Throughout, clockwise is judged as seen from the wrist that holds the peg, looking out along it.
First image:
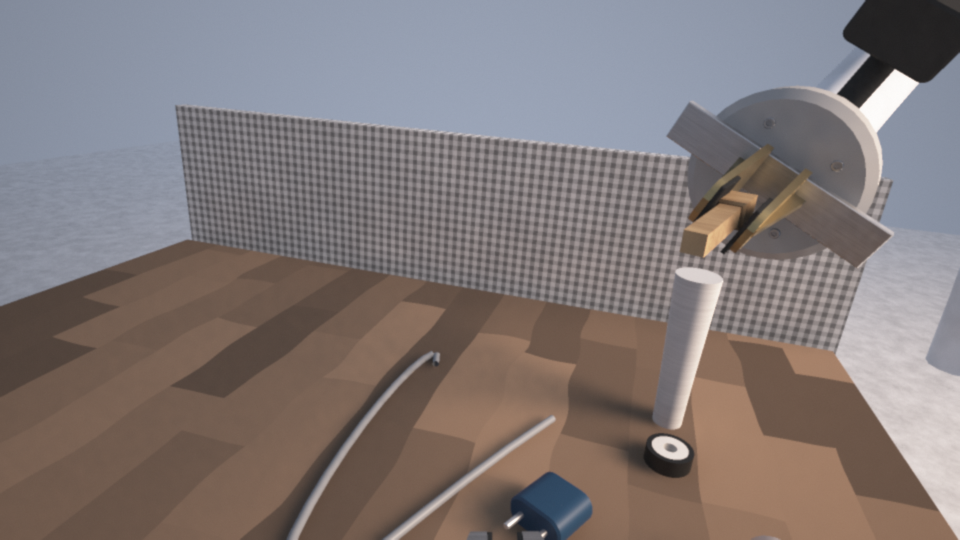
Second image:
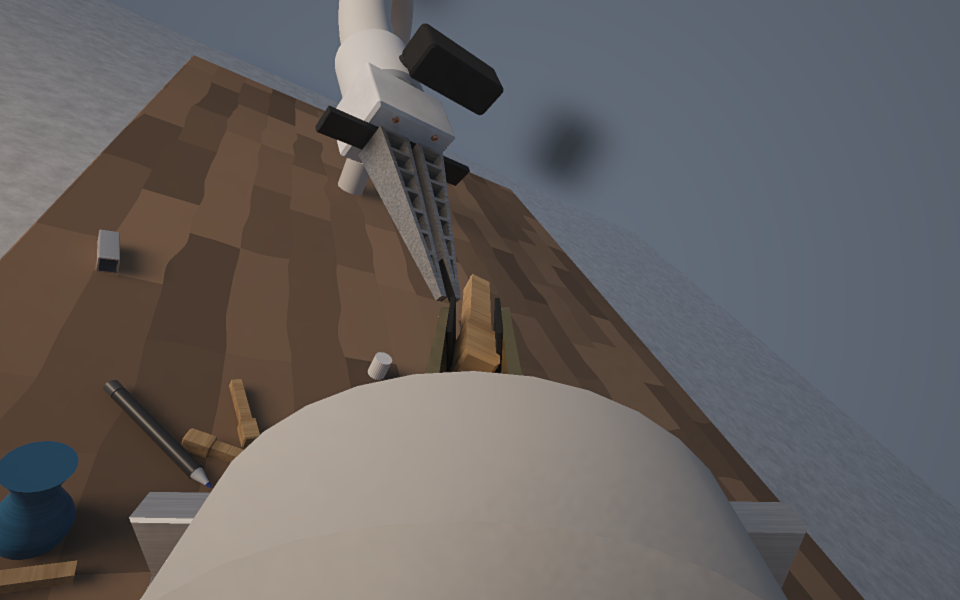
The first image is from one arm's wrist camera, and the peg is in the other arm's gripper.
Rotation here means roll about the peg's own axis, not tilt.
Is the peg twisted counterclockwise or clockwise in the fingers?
clockwise
